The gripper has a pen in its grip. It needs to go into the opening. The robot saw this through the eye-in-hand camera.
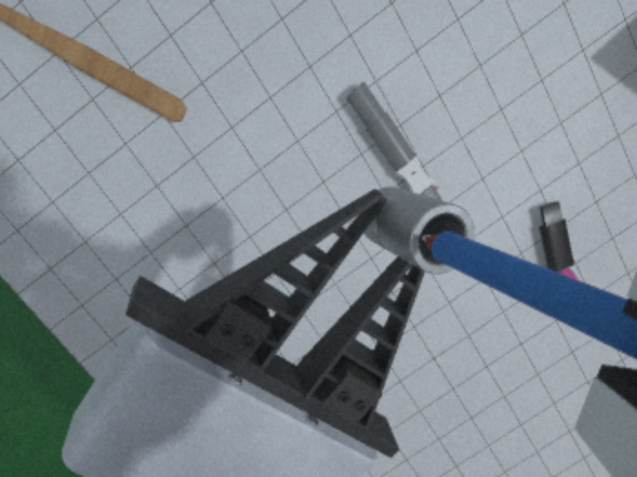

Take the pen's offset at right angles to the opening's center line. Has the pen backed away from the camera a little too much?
No
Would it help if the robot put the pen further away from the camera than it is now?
Yes
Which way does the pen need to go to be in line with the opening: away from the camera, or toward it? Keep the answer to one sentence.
It needs to go away from the camera.
